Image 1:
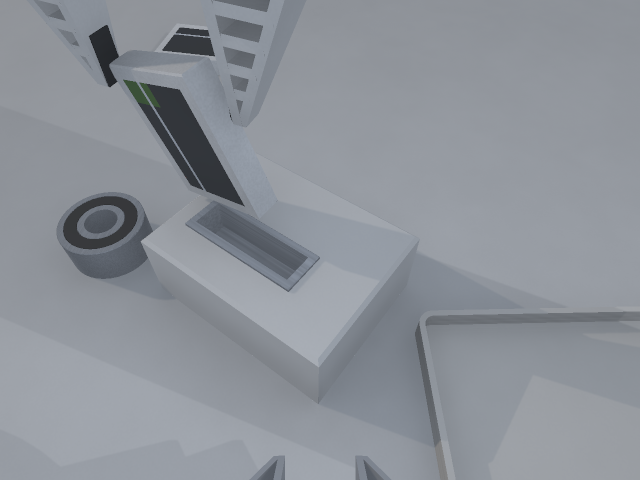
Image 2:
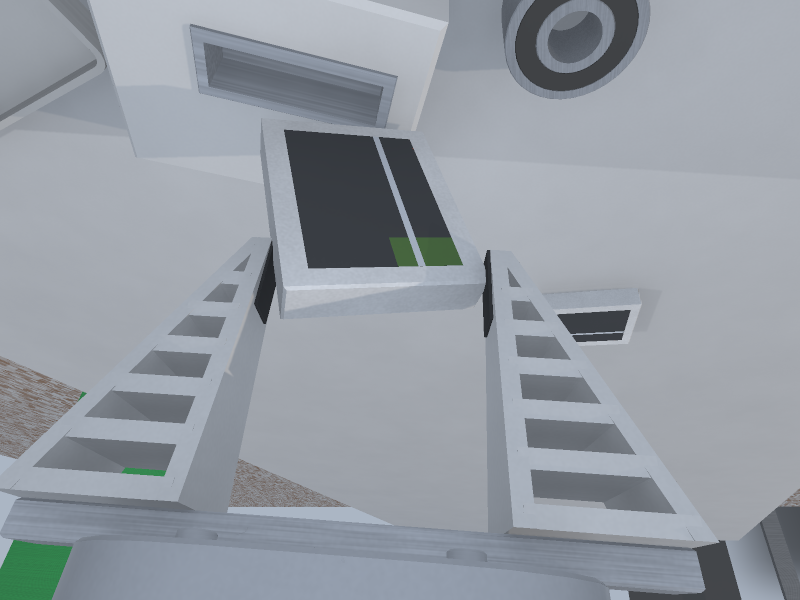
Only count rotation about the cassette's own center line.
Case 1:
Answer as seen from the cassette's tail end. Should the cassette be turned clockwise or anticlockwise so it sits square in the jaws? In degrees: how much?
anticlockwise, 14°
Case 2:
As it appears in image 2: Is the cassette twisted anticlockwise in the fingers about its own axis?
no
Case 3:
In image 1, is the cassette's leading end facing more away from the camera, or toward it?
away
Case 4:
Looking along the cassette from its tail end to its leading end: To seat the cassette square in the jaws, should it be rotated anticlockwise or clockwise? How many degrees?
anticlockwise, 14°
